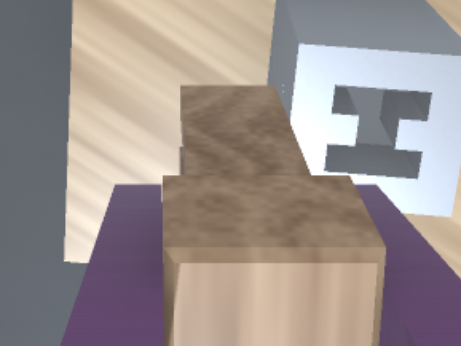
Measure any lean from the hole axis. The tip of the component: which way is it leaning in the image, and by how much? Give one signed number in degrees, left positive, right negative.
4°
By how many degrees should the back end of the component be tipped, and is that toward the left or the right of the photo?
4°, toward the left.
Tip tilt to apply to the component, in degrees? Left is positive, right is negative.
-4°
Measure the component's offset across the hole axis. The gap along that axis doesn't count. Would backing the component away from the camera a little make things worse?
No
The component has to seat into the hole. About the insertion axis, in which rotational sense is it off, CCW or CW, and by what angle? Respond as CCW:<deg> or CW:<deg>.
CCW:4
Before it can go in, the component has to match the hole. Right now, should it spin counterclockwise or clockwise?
clockwise
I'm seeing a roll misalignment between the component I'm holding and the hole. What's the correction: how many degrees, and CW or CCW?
4° CW
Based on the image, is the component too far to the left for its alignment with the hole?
Yes
